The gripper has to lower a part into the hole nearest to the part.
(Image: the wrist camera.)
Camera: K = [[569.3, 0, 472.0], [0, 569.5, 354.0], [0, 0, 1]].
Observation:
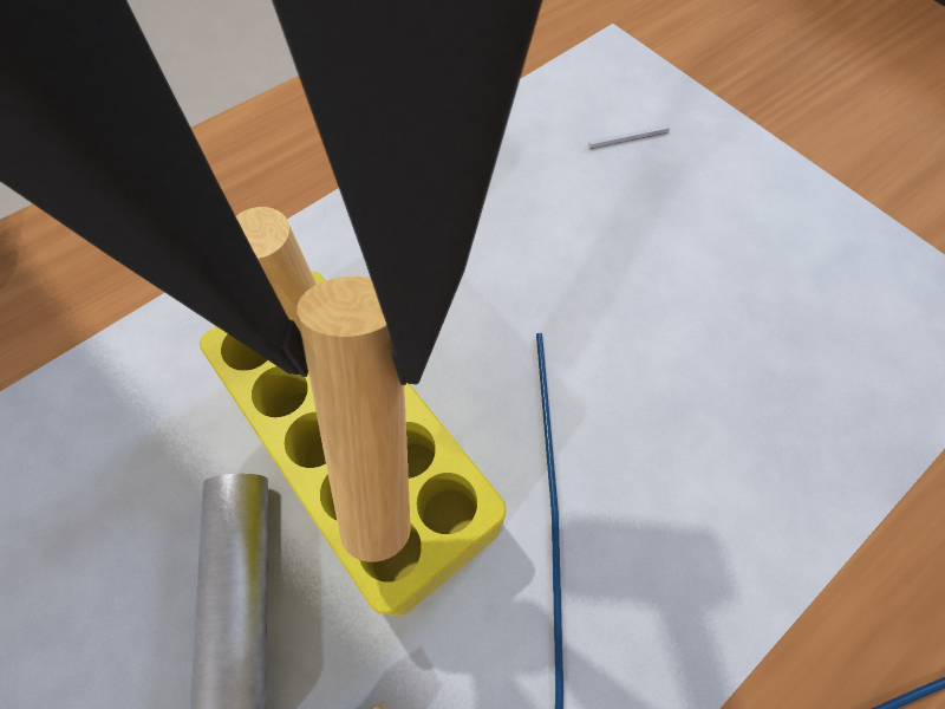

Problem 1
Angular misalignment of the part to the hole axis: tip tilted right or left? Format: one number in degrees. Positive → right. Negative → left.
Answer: -3

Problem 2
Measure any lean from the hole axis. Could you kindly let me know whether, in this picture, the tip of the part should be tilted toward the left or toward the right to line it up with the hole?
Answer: The tip should be tilted toward the right.

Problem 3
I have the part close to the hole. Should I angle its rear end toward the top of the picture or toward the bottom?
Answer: Bottom

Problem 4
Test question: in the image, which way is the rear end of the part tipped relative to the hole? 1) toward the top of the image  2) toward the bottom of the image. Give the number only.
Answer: 1

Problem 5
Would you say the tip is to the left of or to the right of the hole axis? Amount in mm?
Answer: Left, 1 mm

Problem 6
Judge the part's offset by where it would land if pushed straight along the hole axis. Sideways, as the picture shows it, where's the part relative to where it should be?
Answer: Too far left
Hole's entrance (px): x=389, y=548
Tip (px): x=375, y=529
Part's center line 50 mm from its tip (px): x=363, y=427
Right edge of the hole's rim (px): x=421, y=548
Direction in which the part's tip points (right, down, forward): [-0.05, 0.76, 0.65]
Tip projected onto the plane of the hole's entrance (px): x=387, y=541
